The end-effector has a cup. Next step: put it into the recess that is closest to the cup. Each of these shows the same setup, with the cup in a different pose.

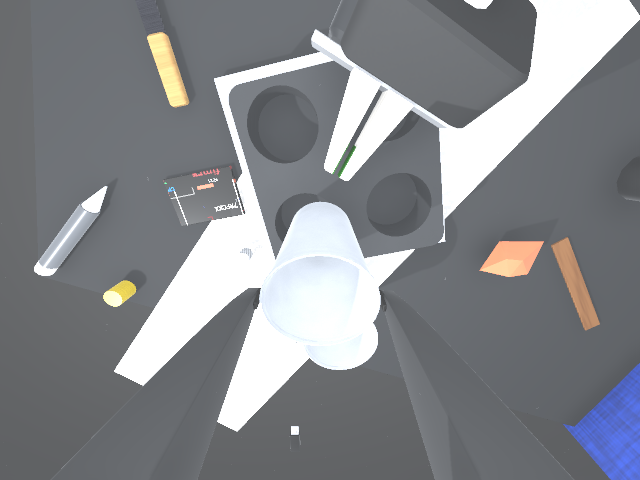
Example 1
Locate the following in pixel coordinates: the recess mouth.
(306, 224)
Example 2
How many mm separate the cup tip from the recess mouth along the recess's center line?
Unclear from this far: roughly 0 to 18 mm. A closer look would settle it.

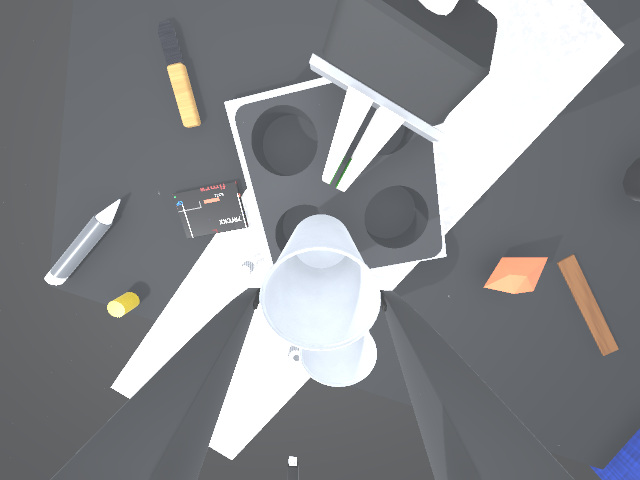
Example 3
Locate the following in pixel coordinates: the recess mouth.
(305, 235)
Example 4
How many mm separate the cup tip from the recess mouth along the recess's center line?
Unclear when looking along the axis: roughly 0 to 18 mm. A look from the side would settle it.

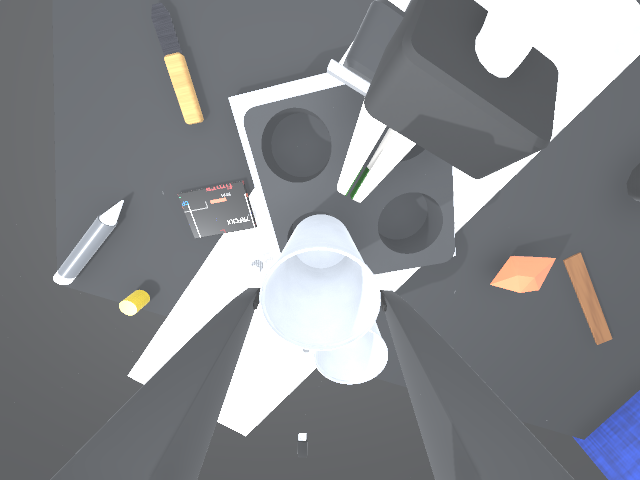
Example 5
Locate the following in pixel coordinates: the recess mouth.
(318, 241)
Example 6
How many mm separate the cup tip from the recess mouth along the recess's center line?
Unclear from this far: roughly 0 to 15 mm. A closer look would settle it.

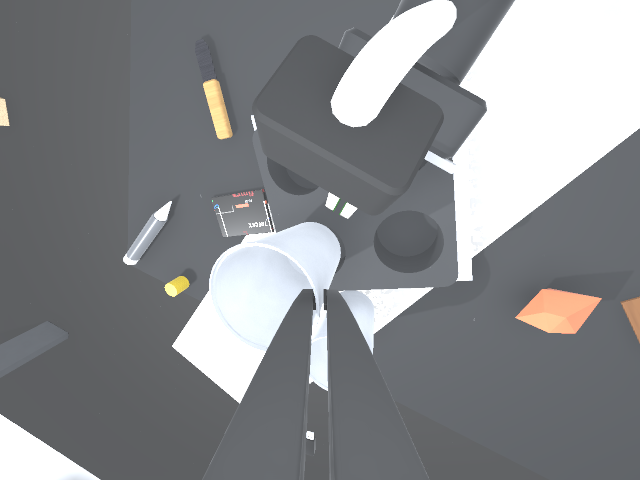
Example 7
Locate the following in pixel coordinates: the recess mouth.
(316, 251)
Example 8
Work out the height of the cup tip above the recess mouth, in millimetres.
13.6 mm

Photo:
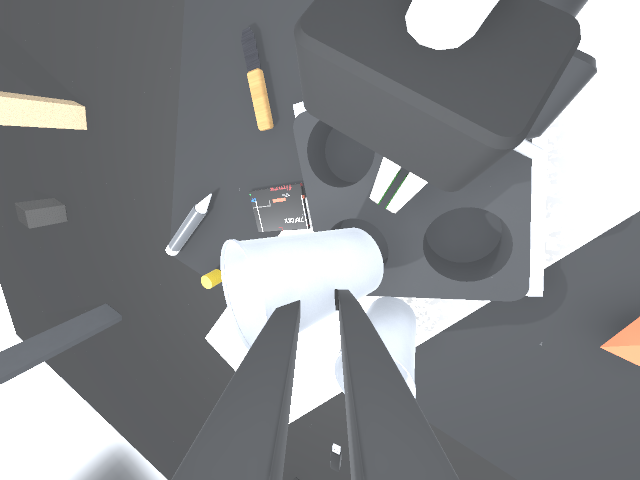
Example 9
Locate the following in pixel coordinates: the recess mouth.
(355, 250)
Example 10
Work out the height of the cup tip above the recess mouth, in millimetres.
20.0 mm
